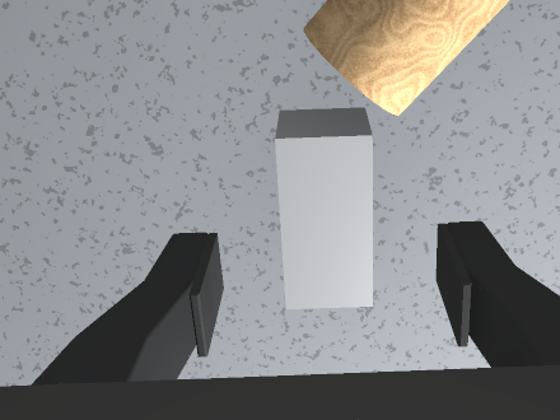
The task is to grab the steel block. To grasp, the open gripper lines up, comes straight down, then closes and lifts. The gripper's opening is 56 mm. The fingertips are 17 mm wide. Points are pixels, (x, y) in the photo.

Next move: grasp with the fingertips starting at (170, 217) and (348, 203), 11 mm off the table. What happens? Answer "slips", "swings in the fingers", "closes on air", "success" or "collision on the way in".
collision on the way in
